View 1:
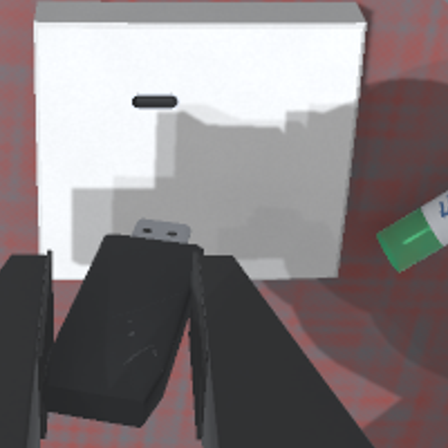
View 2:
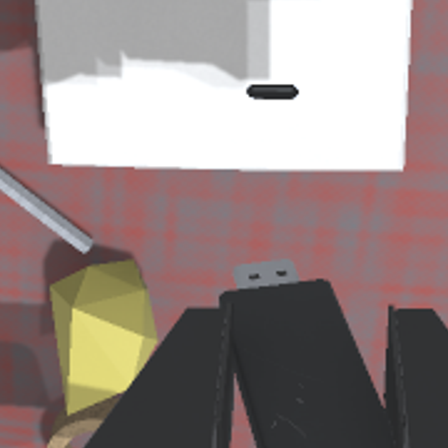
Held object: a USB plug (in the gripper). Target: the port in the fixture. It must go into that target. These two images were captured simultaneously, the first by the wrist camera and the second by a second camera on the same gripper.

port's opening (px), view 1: [154, 101]
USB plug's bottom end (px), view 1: [163, 227]
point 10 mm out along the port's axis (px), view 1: [156, 127]
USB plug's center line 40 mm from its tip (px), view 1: [95, 400]
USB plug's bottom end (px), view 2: [262, 268]
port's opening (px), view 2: [272, 91]
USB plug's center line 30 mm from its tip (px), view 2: [316, 418]
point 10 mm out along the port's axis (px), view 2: [270, 120]
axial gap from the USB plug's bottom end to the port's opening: 46 mm
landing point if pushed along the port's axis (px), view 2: [272, 106]
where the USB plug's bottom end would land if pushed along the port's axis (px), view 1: [155, 88]

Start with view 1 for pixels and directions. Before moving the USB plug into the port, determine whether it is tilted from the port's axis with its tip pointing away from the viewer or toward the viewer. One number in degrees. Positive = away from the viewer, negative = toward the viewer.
2

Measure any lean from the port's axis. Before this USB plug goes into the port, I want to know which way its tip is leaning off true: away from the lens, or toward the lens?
Away from the lens

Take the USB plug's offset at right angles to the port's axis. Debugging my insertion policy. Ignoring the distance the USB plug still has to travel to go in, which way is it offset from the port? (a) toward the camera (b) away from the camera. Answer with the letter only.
a

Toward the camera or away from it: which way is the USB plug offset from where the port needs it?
Toward

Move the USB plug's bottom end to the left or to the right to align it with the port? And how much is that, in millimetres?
0 mm

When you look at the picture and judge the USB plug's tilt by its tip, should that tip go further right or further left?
The tip should go further left.

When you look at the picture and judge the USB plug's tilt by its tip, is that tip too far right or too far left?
The tip is too far right.

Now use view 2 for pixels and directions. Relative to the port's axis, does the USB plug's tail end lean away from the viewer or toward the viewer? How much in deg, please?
0°

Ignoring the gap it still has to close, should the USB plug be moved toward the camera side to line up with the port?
Yes
